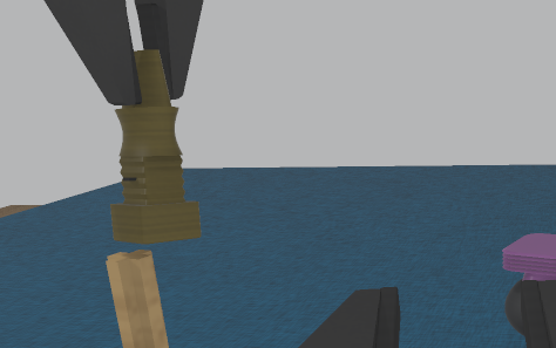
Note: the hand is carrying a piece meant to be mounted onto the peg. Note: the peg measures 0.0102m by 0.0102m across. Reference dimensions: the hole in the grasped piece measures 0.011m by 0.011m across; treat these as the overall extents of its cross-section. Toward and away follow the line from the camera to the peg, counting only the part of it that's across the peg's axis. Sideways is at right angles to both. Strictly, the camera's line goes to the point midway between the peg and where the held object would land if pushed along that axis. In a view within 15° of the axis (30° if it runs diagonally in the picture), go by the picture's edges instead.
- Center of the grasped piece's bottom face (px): [157, 239]
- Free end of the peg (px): [129, 255]
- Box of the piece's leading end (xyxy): [111, 234, 203, 244]
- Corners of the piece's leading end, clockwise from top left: [111, 240], [169, 234], [203, 237], [144, 244]
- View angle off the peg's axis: 76 degrees
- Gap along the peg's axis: 3 mm
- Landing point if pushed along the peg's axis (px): [160, 252]

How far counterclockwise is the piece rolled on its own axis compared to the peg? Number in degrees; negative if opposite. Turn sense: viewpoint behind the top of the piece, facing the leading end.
-14

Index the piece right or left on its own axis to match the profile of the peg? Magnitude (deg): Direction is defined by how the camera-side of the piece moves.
Right, 14 degrees

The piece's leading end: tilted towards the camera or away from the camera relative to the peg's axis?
Towards

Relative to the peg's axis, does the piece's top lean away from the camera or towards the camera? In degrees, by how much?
Away, 7 degrees

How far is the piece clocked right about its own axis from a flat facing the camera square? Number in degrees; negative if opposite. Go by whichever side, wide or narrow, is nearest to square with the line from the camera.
29

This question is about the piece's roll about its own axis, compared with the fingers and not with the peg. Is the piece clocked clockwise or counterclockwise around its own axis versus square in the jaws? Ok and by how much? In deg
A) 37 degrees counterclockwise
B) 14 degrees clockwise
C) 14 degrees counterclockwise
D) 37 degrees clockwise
B
